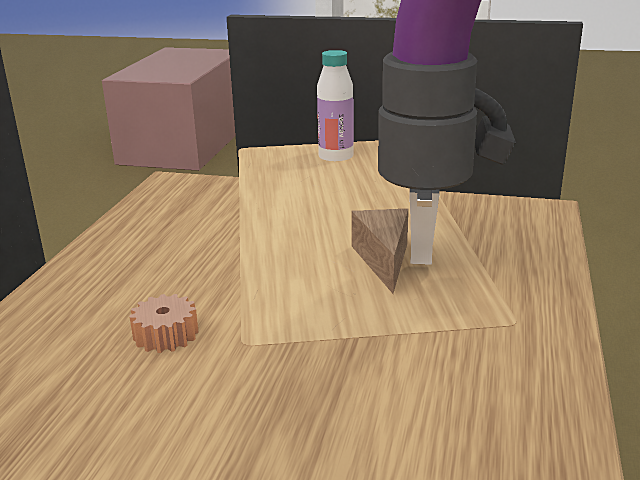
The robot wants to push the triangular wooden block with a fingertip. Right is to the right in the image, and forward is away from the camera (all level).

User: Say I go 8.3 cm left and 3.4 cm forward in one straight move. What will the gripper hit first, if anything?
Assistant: The triangular wooden block
